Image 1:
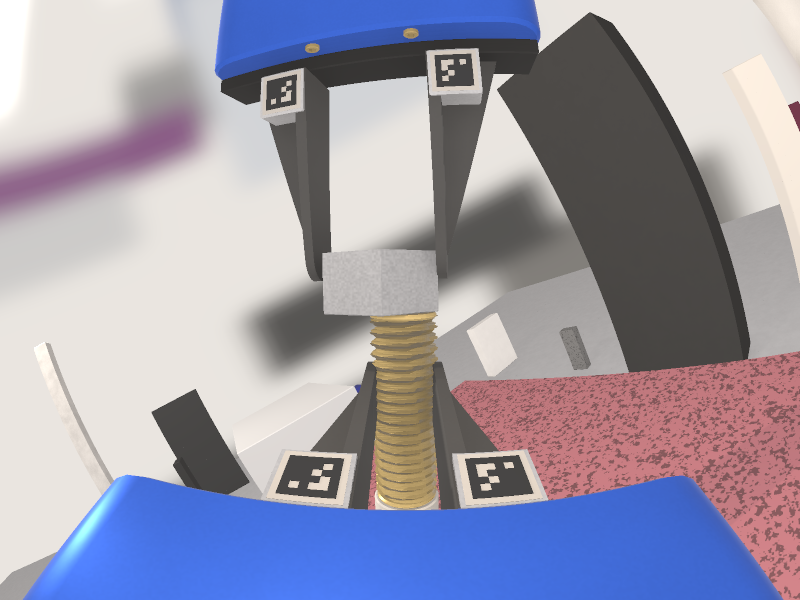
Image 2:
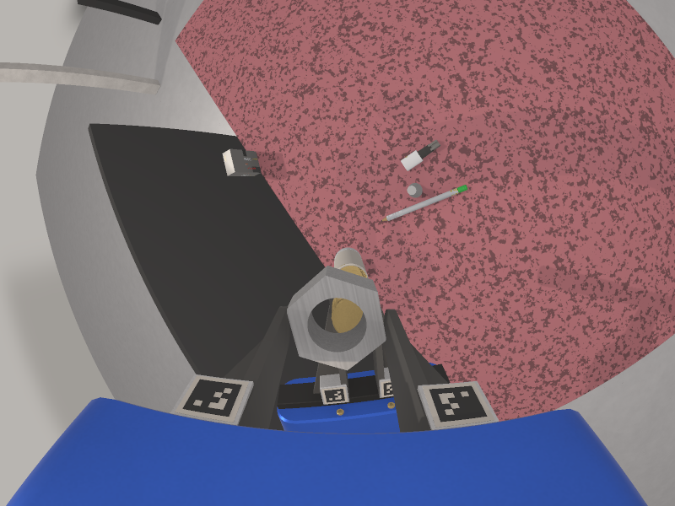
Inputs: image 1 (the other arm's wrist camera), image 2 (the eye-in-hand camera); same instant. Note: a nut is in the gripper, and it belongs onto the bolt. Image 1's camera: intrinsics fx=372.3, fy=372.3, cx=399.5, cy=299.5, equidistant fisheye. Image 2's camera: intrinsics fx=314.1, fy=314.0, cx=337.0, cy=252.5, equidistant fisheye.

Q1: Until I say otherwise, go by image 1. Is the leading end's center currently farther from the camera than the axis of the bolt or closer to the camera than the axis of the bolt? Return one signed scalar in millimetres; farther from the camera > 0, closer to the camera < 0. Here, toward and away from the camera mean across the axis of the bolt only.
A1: 6.3
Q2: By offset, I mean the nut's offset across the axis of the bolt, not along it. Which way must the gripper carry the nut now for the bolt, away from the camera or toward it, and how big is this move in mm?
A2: Toward the camera, 6.3 mm.
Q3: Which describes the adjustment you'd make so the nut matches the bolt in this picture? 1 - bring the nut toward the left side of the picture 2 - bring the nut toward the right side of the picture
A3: 2
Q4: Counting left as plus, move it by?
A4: -8.0 mm
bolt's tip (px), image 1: (403, 312)
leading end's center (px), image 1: (380, 310)
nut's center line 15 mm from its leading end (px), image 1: (379, 268)
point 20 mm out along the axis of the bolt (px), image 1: (402, 254)
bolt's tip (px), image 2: (355, 318)
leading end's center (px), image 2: (337, 309)
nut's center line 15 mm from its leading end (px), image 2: (337, 321)
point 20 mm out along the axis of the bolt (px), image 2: (357, 336)
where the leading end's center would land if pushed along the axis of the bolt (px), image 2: (337, 309)
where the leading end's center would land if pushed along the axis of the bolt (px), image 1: (380, 310)
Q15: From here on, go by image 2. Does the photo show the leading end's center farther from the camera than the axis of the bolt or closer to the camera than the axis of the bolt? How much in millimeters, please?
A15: 5.4 mm closer
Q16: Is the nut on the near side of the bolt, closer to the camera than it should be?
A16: Yes
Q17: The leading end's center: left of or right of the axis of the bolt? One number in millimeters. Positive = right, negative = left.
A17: -8.5
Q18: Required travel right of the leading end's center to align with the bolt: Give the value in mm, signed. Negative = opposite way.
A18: 8.5
